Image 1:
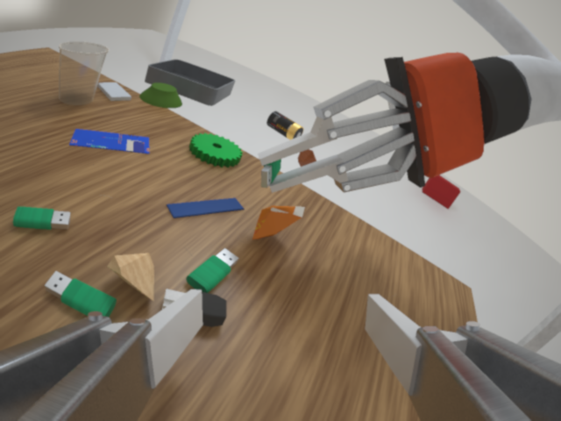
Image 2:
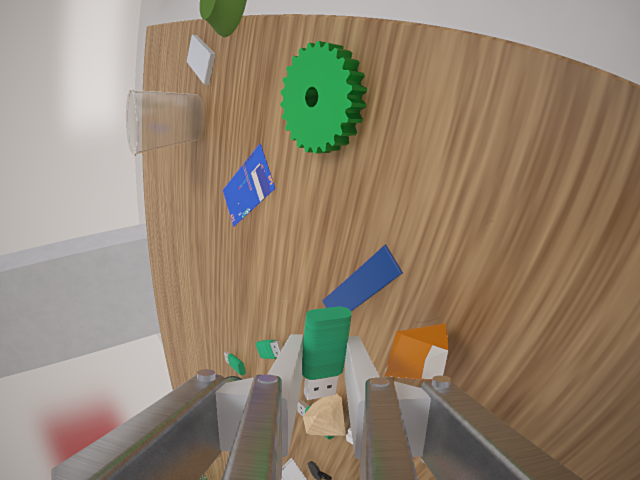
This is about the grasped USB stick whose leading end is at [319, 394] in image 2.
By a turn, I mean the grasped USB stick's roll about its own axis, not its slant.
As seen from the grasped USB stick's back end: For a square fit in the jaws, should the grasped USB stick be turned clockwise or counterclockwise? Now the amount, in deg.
Clockwise, 20 degrees
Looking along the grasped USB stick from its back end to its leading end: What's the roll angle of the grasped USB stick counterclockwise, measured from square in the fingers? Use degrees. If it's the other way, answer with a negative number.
20
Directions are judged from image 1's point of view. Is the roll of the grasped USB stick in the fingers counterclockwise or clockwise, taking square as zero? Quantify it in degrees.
Clockwise, 20 degrees
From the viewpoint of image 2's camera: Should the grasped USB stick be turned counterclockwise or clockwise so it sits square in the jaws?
Clockwise
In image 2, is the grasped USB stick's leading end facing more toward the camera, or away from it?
Away
